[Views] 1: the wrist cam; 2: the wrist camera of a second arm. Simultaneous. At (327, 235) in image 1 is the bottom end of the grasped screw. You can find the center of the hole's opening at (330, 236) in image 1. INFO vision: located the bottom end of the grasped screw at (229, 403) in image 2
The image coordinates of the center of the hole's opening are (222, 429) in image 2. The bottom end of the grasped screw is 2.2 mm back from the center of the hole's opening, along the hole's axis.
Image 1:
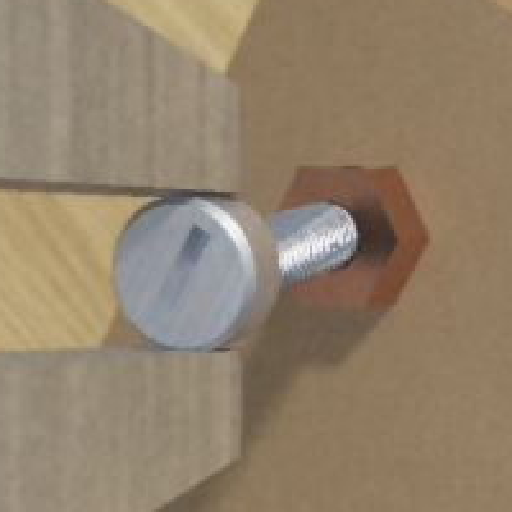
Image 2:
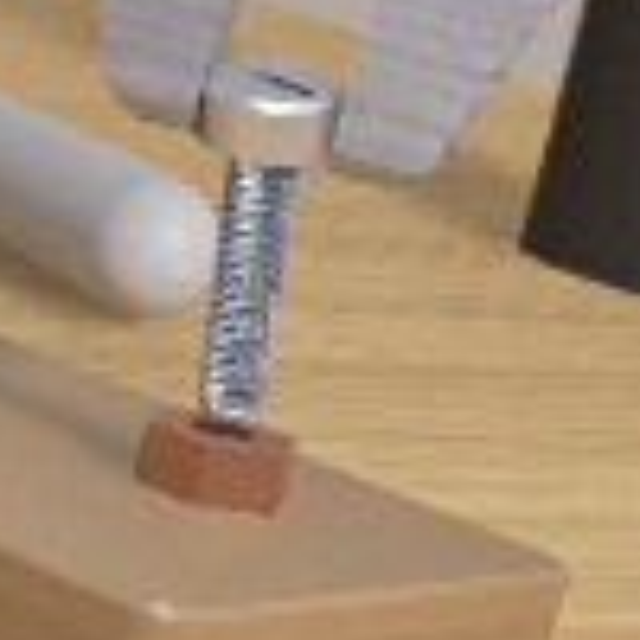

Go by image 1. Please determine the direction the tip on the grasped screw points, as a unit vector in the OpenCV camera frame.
[0.32, -0.16, 0.93]
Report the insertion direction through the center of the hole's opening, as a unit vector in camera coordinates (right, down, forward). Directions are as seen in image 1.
[0.53, -0.09, 0.84]
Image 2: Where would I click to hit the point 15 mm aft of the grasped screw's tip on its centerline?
(257, 205)
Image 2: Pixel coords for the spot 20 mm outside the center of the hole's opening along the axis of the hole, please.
(288, 154)
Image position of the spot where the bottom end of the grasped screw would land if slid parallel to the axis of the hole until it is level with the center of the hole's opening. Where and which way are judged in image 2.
(222, 433)
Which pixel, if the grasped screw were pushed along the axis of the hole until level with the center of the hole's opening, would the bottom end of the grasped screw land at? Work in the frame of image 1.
(343, 234)
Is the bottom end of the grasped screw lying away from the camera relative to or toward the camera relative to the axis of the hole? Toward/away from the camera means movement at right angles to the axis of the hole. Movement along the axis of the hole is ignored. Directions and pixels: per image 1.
toward
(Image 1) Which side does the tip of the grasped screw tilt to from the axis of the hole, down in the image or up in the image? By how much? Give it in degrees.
5° up
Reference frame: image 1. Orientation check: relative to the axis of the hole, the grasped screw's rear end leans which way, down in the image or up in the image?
down
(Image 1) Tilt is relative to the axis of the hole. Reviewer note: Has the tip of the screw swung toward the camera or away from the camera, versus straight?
The tip has swung 13° away from the camera.
